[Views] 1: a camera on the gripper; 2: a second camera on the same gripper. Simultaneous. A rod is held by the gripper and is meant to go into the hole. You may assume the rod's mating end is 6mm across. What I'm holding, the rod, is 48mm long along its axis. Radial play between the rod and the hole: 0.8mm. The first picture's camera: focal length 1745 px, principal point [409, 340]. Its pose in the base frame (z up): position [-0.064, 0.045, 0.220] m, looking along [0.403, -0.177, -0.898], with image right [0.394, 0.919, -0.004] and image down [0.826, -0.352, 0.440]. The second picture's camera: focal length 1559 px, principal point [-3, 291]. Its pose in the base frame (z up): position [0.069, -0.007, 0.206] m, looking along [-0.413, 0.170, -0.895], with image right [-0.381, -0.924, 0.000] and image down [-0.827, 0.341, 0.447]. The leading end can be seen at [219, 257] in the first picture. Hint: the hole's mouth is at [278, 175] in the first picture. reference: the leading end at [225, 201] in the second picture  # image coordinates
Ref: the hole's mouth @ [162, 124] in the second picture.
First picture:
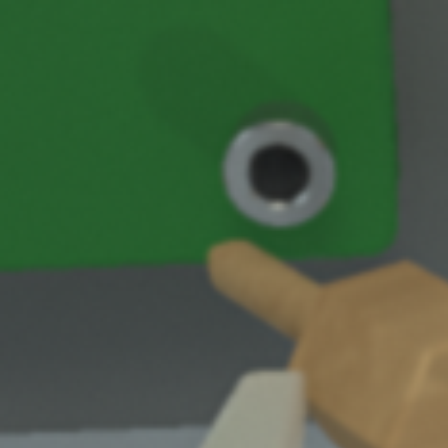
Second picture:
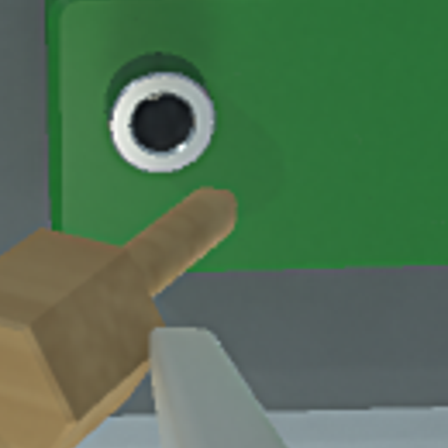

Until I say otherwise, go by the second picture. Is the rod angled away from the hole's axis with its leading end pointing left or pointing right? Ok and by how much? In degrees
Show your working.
Leading end at [225, 201]
30 mm back along its center line: [87, 312]
If it were straight, that would be at [267, 328]
The difference has a component of 168.9 px left
At about 10.53 px/mm, that's 168.9 / 10.53 = 16.0 mm
Its back end leans asin(16.0 / 30) = 32° that way, so its leading end points right
So: Right, 32 degrees

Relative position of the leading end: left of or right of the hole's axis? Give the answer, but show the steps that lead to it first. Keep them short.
Leading end at [225, 201], hole at [162, 124]
Gap along the axis ≈ 24.6 mm
Pushed straight in, it lands at [199, 124]
Its miss has a component of 35.5 px right
Scale that way ≈ 8.07 px/mm
Offset = 35.5 / 8.07 = 4.4 mm
So: Right
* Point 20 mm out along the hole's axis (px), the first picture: [265, 240]
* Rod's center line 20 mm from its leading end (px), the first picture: [313, 317]
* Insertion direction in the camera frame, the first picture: [0.00, -0.44, 0.90]
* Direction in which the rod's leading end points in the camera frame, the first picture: [-0.55, -0.33, 0.77]
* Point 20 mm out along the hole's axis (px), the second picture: [179, 186]
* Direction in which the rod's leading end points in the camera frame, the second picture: [0.55, -0.40, 0.73]
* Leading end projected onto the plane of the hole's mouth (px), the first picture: [240, 176]

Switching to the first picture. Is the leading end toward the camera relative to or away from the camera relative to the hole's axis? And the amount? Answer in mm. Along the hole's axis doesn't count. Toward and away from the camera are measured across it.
Away, 1.2 mm
